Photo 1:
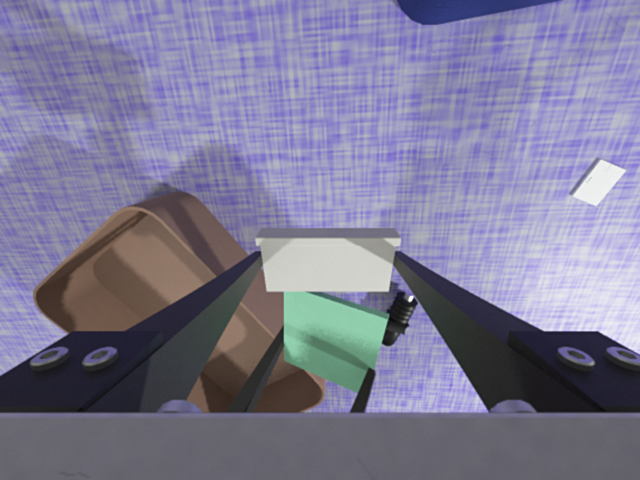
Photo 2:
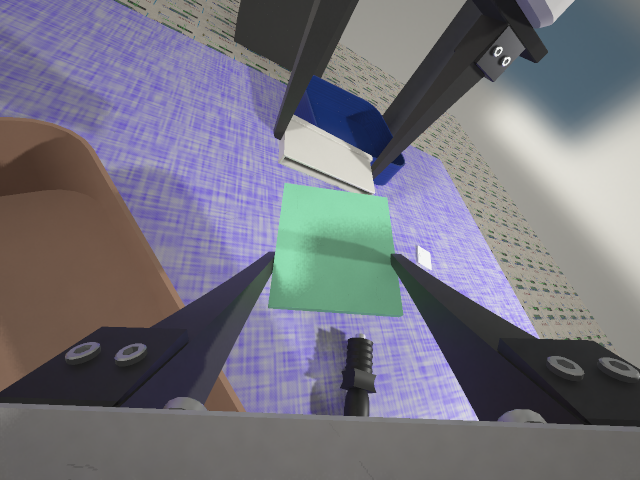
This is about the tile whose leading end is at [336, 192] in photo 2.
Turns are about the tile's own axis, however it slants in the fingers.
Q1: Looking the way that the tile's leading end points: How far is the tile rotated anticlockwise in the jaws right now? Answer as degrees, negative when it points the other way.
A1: -11
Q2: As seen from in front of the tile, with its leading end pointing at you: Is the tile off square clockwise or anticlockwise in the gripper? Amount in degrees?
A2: anticlockwise, 11°
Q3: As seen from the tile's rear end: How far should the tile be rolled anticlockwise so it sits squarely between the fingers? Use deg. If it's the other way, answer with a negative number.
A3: +11
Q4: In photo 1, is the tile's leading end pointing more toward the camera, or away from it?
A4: toward
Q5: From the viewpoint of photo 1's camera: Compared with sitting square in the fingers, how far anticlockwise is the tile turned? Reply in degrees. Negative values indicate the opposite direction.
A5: +11
